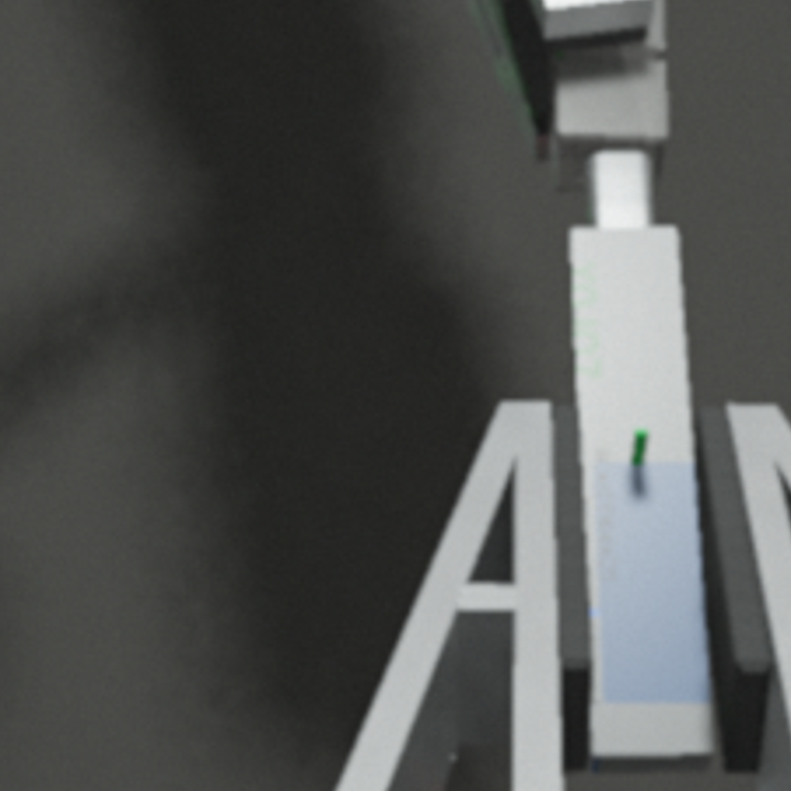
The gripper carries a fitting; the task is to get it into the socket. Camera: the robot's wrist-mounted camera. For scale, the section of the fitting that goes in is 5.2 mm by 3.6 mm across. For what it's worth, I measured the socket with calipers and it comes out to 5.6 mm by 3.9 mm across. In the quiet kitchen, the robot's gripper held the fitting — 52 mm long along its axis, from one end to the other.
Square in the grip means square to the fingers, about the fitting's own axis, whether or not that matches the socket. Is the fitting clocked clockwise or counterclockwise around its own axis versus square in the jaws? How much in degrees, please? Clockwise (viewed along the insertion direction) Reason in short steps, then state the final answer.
Across its tip, its midline runs from (586, 166) to (649, 165)
Square in the fingers, that would run from (586, 166) to (649, 165)
So it's rolled about 0°
Answer: 0 degrees

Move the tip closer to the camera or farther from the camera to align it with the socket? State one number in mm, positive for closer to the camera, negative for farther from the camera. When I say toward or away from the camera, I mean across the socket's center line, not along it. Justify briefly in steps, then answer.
Tip at (618, 166), socket at (608, 167)
Gap along the axis ≈ 2.9 mm
Pushed straight in, it lands at (617, 138)
Its miss has a component of 28.7 px closer to the camera
Scale that way ≈ 7.94 px/mm
Offset = 28.7 / 7.94 = 3.6 mm
Answer: -3.6

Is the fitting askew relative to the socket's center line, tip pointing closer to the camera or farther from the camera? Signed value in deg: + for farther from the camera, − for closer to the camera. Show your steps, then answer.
Tip at (618, 166)
50 mm back along its center line: (649, 731)
If it were straight, that would be at (629, 723)
The difference has a component of 8.6 px farther from the camera
At about 5.61 px/mm, that's 8.6 / 5.61 = 1.5 mm
Its rear end leans asin(1.5 / 50) = 2° that way, so its tip points closer to the camera
Answer: -2

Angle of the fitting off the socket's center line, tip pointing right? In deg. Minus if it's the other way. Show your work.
Tip at (618, 166)
50 mm back along its center line: (649, 731)
If it were straight, that would be at (629, 723)
The difference has a component of 19.9 px right
At about 14.2 px/mm, that's 19.9 / 14.2 = 1.4 mm
Its rear end leans asin(1.4 / 50) = 2° that way, so its tip points left
Answer: -2

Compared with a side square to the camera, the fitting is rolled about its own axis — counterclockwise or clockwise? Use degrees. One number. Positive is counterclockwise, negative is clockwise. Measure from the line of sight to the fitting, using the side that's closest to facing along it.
-6
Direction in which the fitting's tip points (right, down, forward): [-0.02, -0.90, 0.43]
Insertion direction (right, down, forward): [0.01, -0.89, 0.46]
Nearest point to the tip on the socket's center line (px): (608, 194)
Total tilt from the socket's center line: 2 degrees
